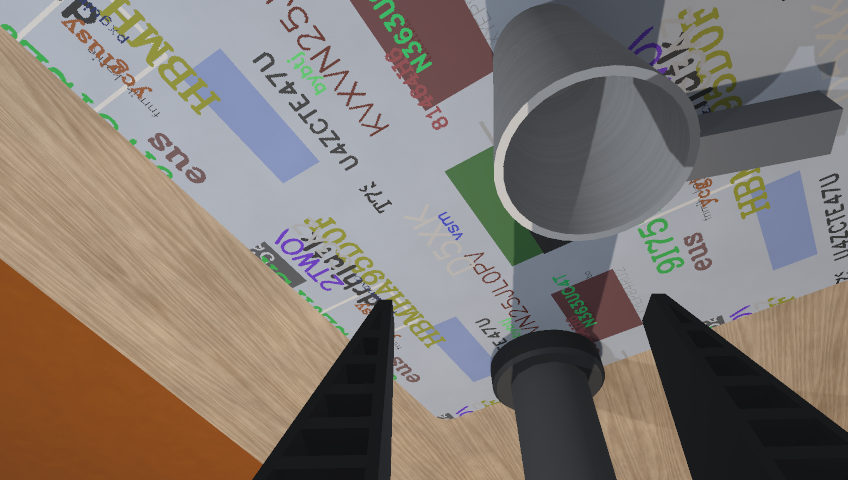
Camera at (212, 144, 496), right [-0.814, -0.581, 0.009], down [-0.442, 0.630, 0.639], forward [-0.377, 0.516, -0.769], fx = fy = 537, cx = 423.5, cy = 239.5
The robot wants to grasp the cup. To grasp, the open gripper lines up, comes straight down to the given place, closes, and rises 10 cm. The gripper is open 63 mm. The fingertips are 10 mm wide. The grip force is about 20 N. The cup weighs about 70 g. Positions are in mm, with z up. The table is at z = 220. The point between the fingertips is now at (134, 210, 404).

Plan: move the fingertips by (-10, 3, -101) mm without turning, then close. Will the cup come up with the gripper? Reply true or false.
true
